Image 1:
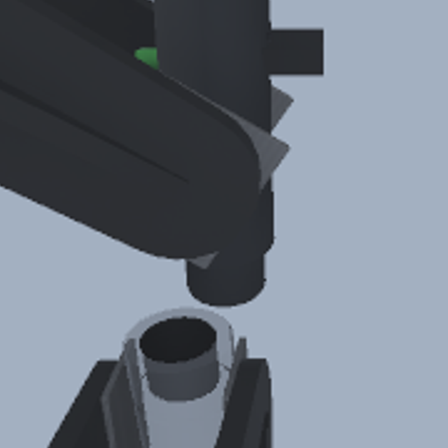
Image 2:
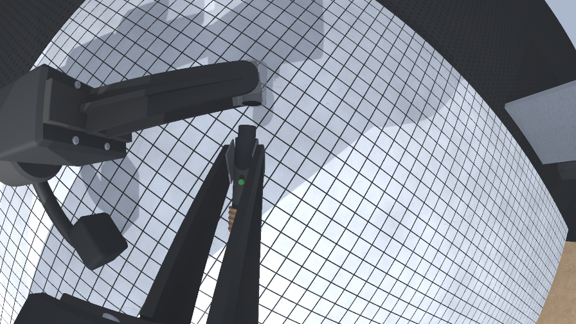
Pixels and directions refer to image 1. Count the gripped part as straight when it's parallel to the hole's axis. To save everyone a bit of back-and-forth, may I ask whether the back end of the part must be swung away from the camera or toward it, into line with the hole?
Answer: Away

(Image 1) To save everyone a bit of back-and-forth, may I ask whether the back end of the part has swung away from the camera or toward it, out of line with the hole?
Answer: Toward

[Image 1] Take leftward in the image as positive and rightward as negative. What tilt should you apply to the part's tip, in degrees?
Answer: -2°

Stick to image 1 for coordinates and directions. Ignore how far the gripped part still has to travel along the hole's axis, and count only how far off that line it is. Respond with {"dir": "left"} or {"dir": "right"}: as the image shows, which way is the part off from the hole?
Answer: {"dir": "right"}

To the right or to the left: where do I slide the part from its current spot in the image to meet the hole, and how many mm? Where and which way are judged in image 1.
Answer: To the left, 7.5 mm

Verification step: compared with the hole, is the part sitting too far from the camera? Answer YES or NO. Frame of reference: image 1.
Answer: NO

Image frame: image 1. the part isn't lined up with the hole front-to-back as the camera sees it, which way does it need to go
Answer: back, away from the camera

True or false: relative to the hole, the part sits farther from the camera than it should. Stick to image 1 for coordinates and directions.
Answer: False
